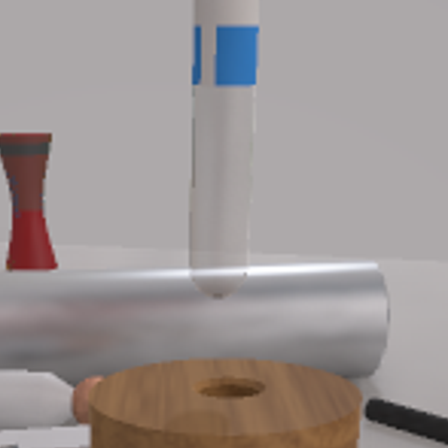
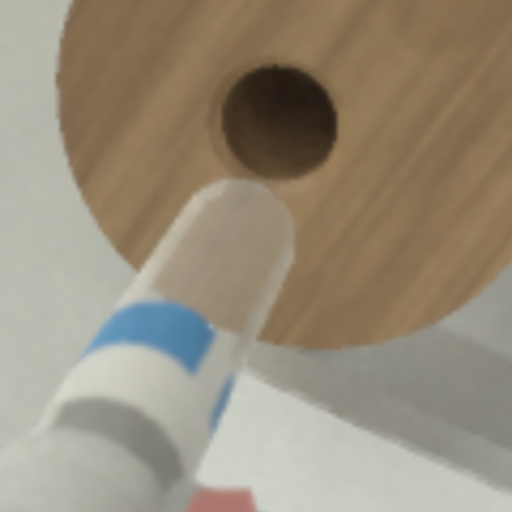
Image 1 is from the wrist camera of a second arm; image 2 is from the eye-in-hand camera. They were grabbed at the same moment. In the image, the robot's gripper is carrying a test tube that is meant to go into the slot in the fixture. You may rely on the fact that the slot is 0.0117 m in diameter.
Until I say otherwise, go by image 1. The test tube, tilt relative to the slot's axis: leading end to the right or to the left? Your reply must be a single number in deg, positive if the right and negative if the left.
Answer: -1
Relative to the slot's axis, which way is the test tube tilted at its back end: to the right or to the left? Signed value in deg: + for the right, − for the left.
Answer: 1
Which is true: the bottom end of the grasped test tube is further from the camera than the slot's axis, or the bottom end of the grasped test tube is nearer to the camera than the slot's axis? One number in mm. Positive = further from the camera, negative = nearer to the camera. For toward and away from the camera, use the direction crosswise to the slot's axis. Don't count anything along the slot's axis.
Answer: 3
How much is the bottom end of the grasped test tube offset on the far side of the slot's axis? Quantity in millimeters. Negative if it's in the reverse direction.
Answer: 3
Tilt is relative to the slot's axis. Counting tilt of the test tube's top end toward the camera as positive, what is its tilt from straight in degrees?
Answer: 3°
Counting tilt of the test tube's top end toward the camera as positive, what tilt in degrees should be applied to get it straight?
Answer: -3°
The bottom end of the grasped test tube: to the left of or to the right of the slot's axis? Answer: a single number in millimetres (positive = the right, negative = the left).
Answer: -2
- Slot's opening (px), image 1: [229, 387]
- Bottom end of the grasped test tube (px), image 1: [217, 296]
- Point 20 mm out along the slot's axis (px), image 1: [231, 279]
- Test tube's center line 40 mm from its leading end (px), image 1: [225, 54]
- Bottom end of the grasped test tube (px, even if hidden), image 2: [246, 222]
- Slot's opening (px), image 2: [277, 126]
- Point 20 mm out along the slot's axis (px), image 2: [236, 195]
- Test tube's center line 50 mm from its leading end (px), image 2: [115, 453]
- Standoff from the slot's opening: 16 mm
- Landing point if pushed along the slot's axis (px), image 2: [278, 164]
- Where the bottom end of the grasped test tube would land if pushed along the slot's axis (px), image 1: [216, 382]
